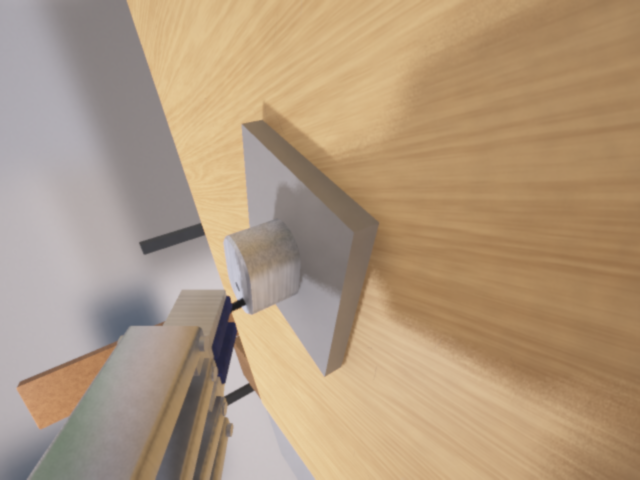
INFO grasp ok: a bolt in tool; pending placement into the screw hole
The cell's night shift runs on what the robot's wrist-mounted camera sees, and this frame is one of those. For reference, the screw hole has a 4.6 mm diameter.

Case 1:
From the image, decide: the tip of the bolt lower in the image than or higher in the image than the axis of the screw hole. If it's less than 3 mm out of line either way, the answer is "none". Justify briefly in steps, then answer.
Tip at (244, 301), screw hole at (237, 286)
Gap along the axis ≈ 0.4 mm
Pushed straight in, it lands at (245, 300)
Its miss has a component of 16.0 px toward the bottom of the picture
Scale that way ≈ 2.38 px/mm
Offset = 16.0 / 2.38 = 6.7 mm
Answer: lower
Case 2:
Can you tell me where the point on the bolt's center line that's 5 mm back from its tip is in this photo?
(233, 307)
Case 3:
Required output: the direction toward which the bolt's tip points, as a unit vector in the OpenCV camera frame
[0.83, -0.42, 0.35]
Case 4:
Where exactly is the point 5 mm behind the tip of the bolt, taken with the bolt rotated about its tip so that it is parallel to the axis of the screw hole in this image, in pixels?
(233, 306)
